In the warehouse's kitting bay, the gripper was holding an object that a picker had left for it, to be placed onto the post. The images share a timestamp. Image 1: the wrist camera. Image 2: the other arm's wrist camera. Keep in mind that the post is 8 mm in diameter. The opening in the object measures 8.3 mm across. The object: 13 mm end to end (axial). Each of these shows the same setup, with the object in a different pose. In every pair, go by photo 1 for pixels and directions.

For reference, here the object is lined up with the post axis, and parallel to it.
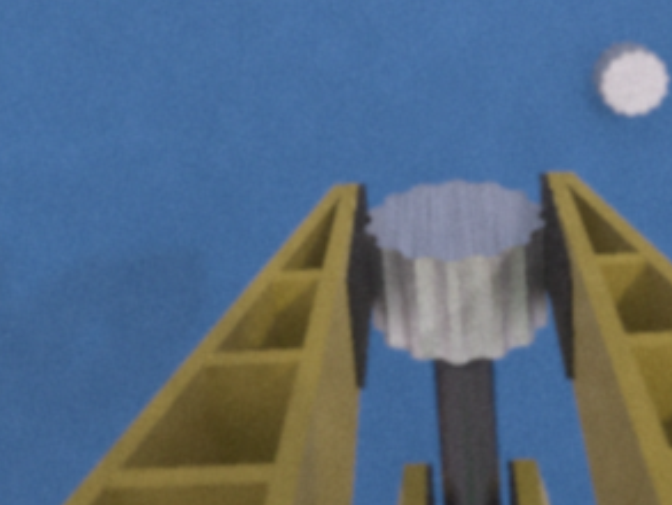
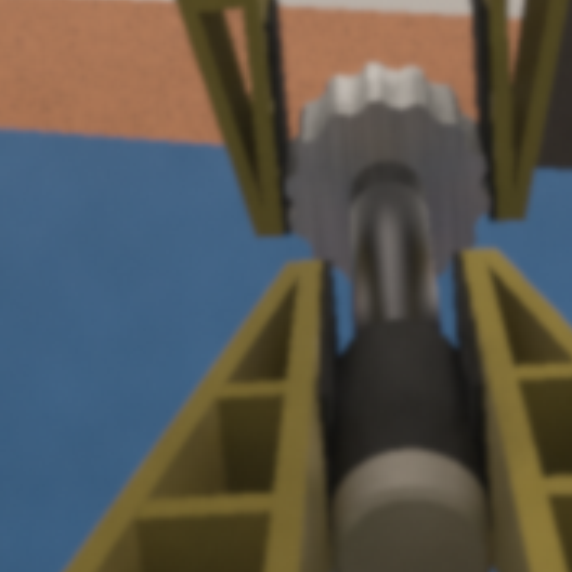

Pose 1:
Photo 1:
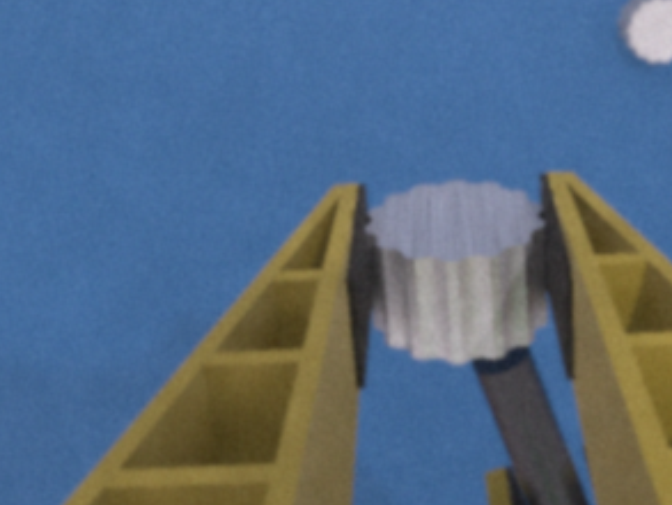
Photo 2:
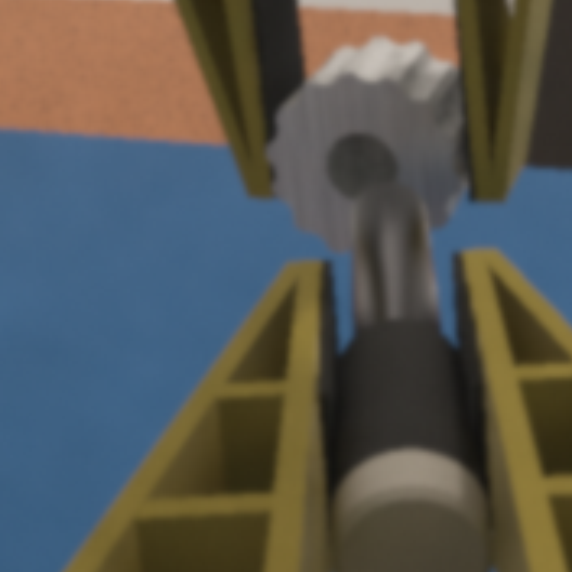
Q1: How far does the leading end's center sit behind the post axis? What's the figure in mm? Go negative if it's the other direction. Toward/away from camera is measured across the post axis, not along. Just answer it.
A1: -1.9
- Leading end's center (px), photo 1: [460, 313]
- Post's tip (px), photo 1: [500, 355]

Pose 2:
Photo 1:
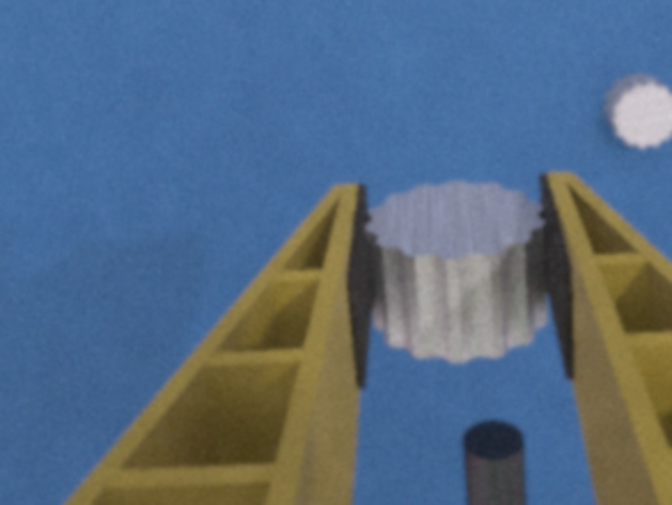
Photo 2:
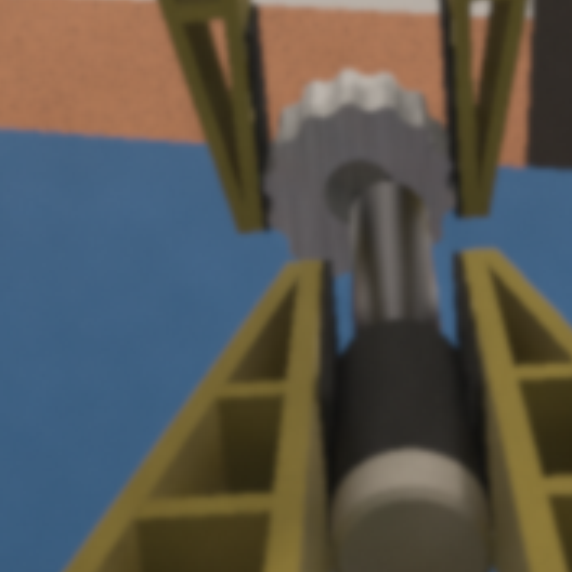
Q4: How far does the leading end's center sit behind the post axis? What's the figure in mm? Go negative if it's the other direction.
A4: 3.7
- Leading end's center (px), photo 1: [460, 313]
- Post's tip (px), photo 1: [493, 439]

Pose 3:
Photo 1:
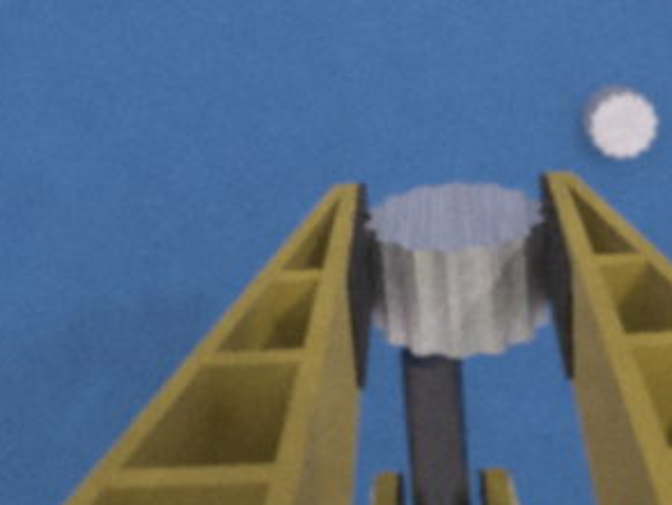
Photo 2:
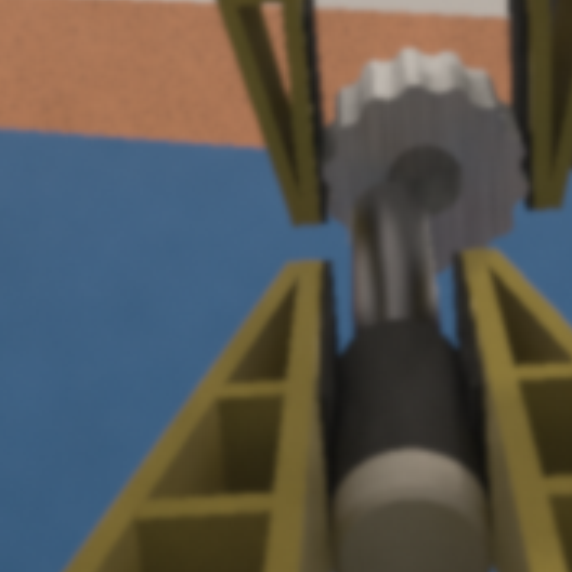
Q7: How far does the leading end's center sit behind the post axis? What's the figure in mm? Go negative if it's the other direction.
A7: -1.4
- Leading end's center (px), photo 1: [460, 313]
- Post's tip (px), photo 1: [430, 352]
